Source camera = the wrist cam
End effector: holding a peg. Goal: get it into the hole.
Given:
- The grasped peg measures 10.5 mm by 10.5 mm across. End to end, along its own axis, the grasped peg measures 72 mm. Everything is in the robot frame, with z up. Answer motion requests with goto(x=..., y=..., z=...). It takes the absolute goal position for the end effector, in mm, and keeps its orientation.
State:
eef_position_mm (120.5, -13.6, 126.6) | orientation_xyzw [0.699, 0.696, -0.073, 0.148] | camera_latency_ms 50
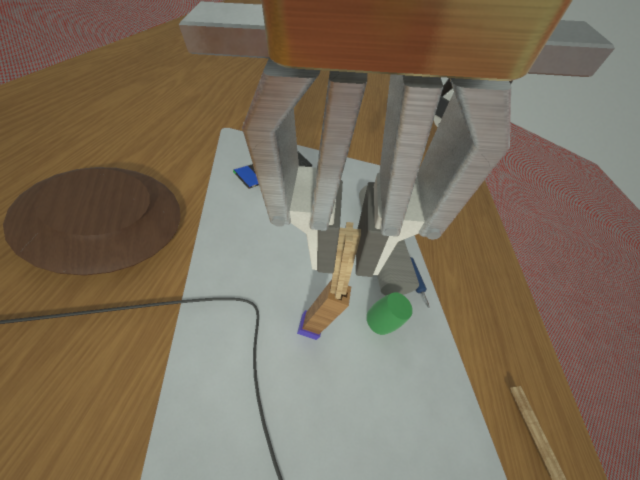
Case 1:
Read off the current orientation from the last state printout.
[0.699, 0.696, -0.073, 0.148]
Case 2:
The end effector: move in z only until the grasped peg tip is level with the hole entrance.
goto(x=120.5, y=-13.6, z=123.5)
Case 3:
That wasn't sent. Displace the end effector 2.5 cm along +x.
goto(x=145.5, y=-13.6, z=126.6)
